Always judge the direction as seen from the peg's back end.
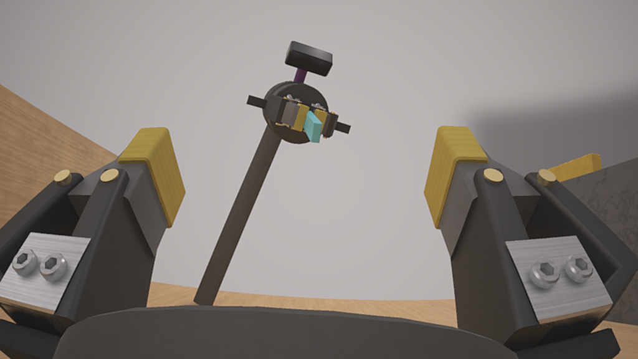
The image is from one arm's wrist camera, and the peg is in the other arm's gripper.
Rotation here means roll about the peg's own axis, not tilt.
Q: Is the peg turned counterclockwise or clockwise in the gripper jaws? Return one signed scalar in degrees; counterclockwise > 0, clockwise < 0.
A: -10.5
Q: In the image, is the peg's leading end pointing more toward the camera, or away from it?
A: Toward
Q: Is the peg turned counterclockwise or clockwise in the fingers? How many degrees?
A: Clockwise, 10.5°
